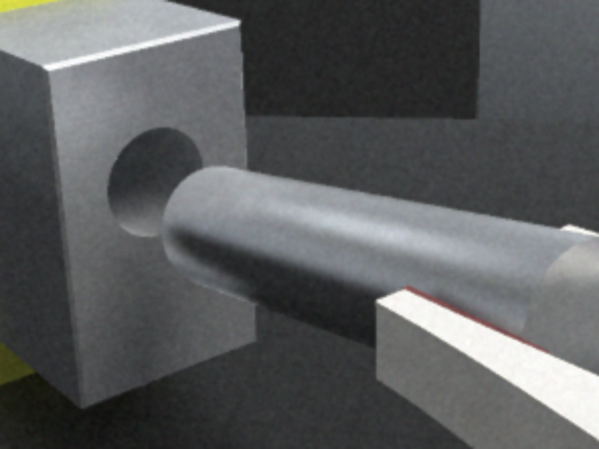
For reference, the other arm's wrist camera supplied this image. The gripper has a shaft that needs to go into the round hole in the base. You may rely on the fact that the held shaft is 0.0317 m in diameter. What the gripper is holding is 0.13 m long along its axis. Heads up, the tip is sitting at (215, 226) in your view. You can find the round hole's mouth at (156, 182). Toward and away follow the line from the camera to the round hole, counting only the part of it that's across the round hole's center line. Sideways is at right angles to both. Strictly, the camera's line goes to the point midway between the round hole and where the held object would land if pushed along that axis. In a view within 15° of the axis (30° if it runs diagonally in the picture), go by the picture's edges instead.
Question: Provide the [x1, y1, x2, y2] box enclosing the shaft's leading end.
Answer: [162, 166, 266, 285]
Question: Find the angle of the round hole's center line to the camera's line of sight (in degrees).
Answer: 36.6 degrees
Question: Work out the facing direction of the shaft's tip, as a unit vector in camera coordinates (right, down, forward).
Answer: [-0.45, -0.12, 0.89]
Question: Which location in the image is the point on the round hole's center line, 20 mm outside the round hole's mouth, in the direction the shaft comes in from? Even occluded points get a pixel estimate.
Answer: (196, 202)
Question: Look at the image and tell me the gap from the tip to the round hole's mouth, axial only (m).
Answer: 0.0287 m
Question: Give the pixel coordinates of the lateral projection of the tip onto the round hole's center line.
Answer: (215, 211)
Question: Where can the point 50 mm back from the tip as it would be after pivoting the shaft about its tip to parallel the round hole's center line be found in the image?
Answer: (339, 288)
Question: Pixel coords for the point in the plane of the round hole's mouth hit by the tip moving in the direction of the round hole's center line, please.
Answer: (156, 196)
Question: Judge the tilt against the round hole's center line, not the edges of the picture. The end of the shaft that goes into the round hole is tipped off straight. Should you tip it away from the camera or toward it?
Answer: toward
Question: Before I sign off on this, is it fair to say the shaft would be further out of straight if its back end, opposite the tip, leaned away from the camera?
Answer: No
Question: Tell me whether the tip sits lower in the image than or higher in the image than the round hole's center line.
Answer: Lower
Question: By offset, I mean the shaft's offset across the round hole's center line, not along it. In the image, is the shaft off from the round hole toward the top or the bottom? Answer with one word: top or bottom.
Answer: bottom
